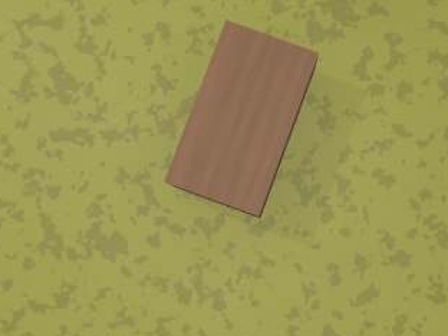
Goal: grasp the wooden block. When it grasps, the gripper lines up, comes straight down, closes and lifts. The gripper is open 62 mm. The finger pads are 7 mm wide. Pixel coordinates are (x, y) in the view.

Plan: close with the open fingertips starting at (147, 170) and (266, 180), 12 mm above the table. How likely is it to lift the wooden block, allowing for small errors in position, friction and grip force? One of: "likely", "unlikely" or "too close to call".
unlikely
